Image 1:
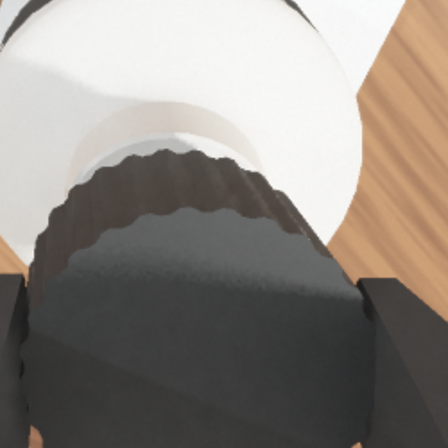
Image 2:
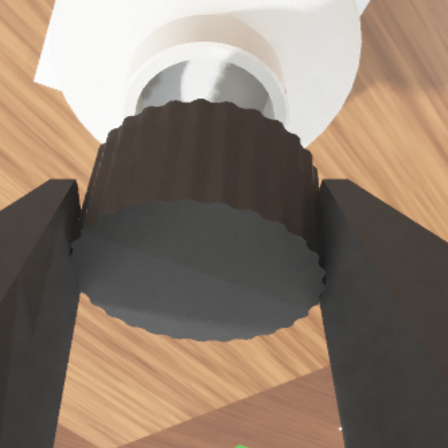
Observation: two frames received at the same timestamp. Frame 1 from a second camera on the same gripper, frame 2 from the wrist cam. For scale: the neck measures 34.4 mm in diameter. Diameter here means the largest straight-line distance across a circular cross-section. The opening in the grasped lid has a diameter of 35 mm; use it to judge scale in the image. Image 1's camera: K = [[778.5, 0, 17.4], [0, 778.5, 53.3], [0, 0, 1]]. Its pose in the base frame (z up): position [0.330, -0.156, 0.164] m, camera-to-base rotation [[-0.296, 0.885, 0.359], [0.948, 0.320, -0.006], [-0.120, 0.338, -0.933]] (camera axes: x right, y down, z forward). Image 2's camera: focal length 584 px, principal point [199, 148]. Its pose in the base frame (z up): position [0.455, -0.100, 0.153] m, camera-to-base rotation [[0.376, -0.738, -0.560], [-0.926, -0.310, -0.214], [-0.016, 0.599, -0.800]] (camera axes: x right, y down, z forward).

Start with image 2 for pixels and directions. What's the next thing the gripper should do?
Swing the grasped lid's rear end 4° right and 9° toward the camera, pivoting on its leading end. Move the grasped lid 2.0 mm toward the camera. Then slide it straight on.
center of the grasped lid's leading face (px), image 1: [173, 288]
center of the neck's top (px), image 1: [168, 232]
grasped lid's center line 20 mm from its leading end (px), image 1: [196, 374]
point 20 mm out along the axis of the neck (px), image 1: [177, 313]
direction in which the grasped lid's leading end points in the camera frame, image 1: [0.06, -0.19, 0.98]
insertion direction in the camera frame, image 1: [0.12, -0.34, 0.93]
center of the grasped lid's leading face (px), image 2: [205, 183]
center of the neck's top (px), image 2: [204, 120]
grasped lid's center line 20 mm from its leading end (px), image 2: [195, 280]
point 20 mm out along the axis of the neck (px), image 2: [203, 185]
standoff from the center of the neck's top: 17.1 mm
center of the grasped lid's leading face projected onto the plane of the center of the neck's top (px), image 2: [206, 129]
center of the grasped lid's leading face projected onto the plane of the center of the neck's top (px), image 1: [166, 221]
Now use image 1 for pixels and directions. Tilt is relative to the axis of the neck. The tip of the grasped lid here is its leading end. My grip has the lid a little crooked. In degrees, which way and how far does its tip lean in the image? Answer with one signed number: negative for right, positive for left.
5°
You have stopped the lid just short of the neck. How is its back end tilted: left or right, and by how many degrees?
Right, 5°
